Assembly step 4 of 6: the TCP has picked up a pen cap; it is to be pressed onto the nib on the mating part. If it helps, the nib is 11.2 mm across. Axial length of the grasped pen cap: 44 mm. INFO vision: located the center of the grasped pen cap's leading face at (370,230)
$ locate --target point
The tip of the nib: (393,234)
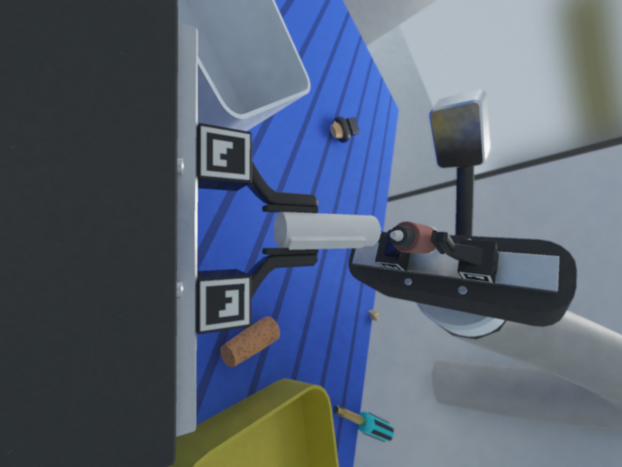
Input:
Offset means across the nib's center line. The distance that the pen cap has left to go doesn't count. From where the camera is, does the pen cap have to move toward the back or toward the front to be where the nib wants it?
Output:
front
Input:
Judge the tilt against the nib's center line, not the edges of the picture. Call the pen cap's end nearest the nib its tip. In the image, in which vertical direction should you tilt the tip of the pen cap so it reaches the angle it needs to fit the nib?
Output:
Down
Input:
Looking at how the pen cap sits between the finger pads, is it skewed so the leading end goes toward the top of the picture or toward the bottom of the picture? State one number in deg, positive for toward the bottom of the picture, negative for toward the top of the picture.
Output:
0
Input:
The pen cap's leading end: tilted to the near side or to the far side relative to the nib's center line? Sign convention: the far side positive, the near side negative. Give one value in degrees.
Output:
-16
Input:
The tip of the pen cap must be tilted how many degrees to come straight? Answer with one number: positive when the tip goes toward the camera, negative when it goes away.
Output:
-16°
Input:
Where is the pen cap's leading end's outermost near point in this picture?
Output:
(380,233)
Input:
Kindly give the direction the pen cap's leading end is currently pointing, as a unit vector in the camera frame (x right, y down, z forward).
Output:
[0.88, 0.00, 0.47]
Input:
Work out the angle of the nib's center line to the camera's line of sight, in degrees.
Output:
29
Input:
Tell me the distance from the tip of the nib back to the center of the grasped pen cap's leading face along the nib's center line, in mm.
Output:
16
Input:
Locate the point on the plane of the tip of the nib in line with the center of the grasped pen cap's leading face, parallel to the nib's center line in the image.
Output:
(388,233)
